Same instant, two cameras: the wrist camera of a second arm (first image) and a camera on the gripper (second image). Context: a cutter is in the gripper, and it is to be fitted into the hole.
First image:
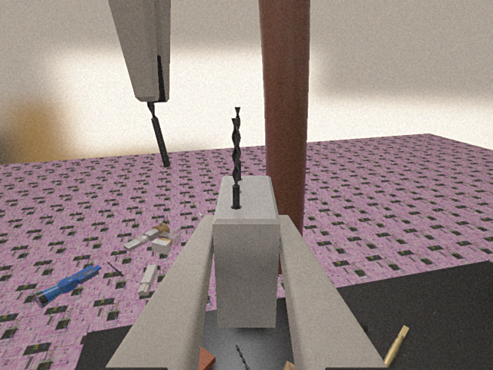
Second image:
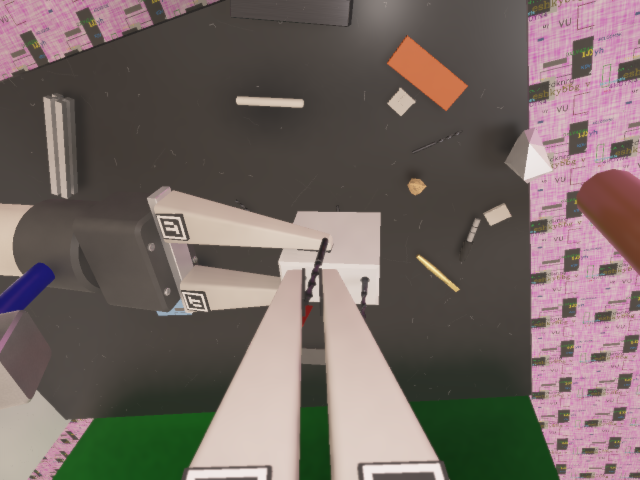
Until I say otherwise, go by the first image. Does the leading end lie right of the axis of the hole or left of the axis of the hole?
Left
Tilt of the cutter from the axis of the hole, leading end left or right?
Right
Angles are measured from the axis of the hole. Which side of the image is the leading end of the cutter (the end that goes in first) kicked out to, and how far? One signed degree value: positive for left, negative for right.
-9°
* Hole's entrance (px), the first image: (237, 191)
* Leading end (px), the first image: (167, 166)
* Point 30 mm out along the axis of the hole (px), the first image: (236, 132)
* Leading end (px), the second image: (325, 240)
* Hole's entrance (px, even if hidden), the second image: (333, 279)
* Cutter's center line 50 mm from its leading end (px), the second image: (308, 297)
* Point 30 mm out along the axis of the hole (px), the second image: (326, 318)
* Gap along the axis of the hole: 1.35 cm
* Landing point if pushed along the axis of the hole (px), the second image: (328, 225)
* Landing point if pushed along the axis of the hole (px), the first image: (170, 192)
